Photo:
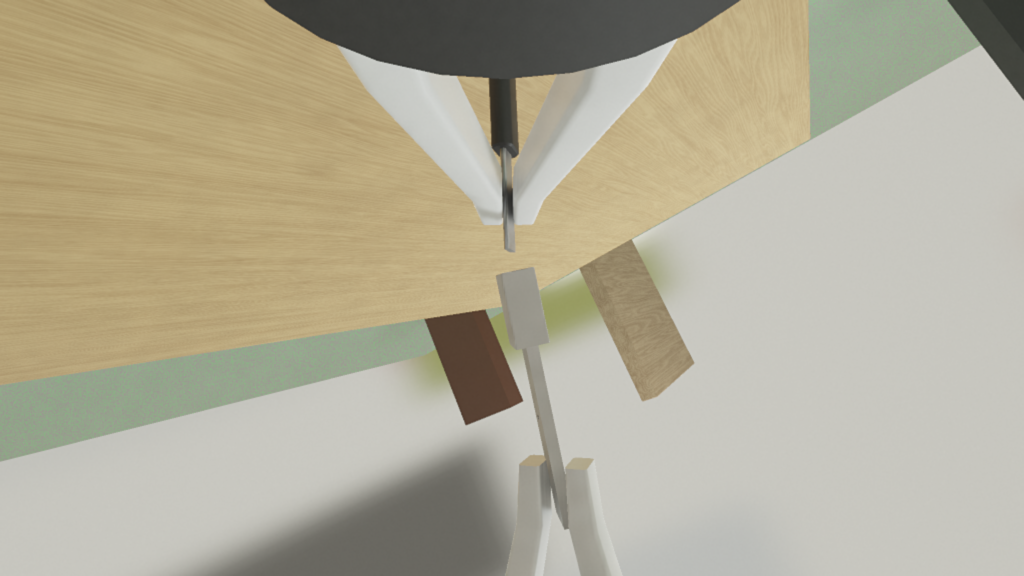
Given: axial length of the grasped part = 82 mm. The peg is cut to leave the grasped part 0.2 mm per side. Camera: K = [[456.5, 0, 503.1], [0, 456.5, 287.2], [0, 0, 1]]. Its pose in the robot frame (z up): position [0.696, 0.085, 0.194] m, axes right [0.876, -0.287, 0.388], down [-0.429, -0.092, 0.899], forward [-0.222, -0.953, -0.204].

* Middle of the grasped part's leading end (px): [513, 271]
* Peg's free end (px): [510, 250]
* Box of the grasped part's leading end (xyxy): [495, 266, 534, 275]
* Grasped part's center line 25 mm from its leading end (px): [529, 347]
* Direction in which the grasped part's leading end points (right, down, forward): [-0.21, -0.98, -0.02]
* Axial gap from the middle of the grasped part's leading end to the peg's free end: 6.4 mm
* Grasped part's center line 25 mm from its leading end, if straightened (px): [517, 349]
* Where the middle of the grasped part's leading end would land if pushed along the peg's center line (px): [512, 251]
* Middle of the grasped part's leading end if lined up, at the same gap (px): [510, 270]
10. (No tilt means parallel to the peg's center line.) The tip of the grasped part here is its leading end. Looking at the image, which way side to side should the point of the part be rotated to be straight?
Right
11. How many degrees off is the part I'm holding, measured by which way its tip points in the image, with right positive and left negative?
-9.3°
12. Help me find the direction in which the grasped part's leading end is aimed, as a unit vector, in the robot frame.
[0.24, 0.17, -0.96]
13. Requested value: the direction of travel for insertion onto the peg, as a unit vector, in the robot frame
[0.36, 0.00, -0.93]
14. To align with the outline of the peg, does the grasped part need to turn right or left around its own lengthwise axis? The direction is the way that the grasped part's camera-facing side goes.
Left
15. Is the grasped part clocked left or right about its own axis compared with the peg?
Right
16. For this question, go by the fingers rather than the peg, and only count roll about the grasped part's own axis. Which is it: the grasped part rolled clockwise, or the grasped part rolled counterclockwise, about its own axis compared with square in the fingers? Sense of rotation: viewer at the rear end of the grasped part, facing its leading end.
Clockwise
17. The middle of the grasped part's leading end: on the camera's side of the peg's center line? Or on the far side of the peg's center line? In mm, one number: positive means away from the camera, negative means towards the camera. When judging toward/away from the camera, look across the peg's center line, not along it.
1.8
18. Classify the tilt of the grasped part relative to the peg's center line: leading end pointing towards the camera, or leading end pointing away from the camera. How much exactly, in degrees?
7.5 deg towards
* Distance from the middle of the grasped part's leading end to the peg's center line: 2.0 mm
